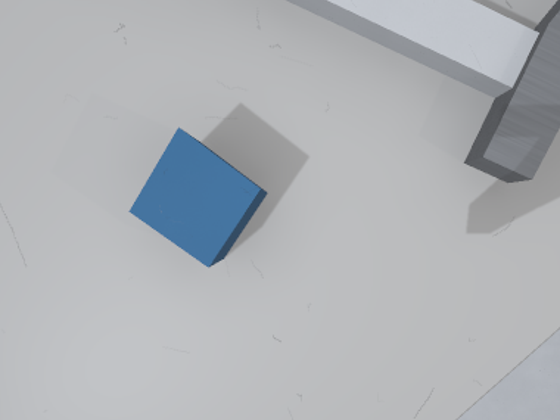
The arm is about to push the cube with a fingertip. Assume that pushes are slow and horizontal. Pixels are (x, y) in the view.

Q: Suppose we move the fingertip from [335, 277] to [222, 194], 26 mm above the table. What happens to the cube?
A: It slides, and turns counterclockwise by about 30° (seen from above).
